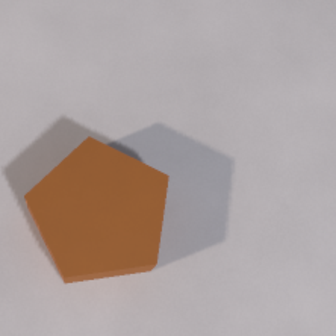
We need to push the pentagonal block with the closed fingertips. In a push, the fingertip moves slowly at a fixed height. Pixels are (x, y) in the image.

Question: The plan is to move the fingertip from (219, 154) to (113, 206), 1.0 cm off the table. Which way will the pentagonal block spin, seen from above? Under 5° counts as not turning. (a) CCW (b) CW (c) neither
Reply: c

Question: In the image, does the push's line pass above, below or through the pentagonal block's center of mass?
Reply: Through it

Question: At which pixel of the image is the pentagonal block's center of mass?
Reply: (99, 214)

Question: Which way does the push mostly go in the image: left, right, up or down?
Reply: left
